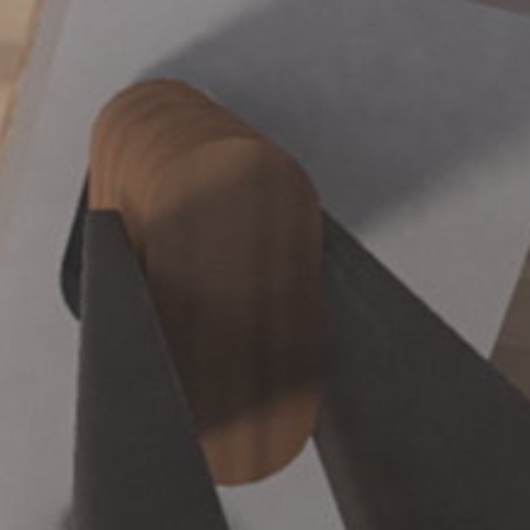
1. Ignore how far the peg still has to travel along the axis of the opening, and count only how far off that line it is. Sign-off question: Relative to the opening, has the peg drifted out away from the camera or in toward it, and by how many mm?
In toward the camera, 0.8 mm

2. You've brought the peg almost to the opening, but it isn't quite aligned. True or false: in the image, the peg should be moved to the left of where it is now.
True

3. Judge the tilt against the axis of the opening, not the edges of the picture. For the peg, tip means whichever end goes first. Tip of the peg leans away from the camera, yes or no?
Yes

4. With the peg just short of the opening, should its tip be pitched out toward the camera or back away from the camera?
Out toward the camera

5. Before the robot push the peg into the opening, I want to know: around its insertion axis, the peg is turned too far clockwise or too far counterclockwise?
Too far counterclockwise

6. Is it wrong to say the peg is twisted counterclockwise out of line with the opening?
No

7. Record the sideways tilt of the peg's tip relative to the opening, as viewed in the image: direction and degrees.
Left, 5°

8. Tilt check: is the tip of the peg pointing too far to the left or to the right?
left

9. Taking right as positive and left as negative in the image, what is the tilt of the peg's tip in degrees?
-5°
